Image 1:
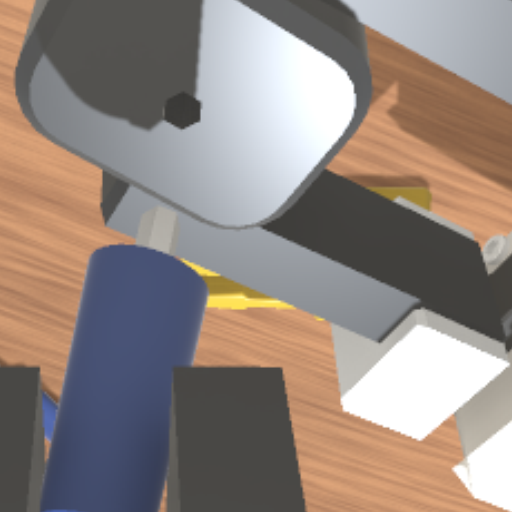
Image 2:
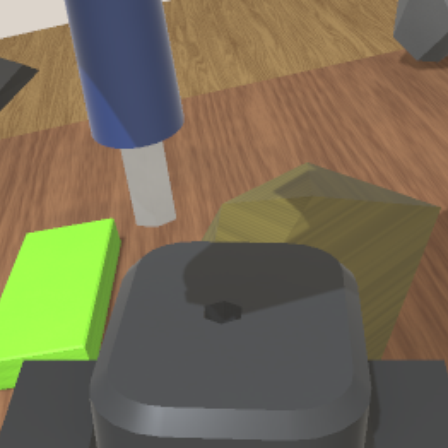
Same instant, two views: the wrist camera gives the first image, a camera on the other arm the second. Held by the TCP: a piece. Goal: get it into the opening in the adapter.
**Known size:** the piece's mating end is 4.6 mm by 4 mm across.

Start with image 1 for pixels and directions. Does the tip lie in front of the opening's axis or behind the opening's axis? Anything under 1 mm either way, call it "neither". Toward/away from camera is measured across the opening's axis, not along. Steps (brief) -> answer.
Image 1: tip at (161, 220), opening at (182, 111)
Image 2: tip at (156, 218), opening at (222, 312)
Let g be the gap along the axis, d the offset away from image 1's camera, and s the offset to the right in image 1
s ≈ -1.3 mm
In image 1 it looks 11.7 mm out along the axis: 0.51 g + 0.86 d + 0.01 s = 11.7
In image 2 it looks 9.4 mm out along the axis: 0.85 g - 0.21 d - 0.49 s = 9.4
Solving: g = 11.9 mm, d = 6.5 mm
So: behind
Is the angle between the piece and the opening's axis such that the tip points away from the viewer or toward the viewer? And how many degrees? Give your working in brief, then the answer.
Tip at (161, 220)
30 mm back along its center line: (115, 431)
If it were straight, that would be at (142, 414)
The difference has a component of 20.7 px away from the viewer
At about 7.23 px/mm, that's 20.7 / 7.23 = 2.9 mm
Its back end leans asin(2.9 / 30) = 6° that way, so its tip points toward the viewer
So: toward, 6°
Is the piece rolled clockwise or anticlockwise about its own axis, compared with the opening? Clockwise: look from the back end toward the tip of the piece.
anticlockwise
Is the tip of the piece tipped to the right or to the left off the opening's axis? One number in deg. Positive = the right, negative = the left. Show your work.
Tip at (161, 220)
30 mm back along its center line: (115, 431)
If it were straight, that would be at (142, 414)
The difference has a component of 26.1 px to the left
At about 10.6 px/mm, that's 26.1 / 10.6 = 2.5 mm
Its back end leans asin(2.5 / 30) = 5° that way, so its tip points to the right
So: 5
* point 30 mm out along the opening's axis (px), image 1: (168, 278)
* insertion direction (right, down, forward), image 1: [0.10, -0.76, 0.65]
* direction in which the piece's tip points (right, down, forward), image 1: [0.18, -0.80, 0.57]
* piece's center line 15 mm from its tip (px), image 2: (125, 60)
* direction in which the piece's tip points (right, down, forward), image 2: [0.12, 0.79, 0.60]
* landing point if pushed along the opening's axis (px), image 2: (163, 320)
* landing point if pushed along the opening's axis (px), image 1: (167, 159)
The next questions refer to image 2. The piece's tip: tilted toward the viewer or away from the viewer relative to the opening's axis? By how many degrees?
toward, 2°
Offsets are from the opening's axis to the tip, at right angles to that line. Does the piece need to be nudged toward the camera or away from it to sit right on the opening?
Away from it
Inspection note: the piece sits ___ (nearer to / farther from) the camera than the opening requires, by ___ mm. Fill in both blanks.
Nearer to, 1.1 mm
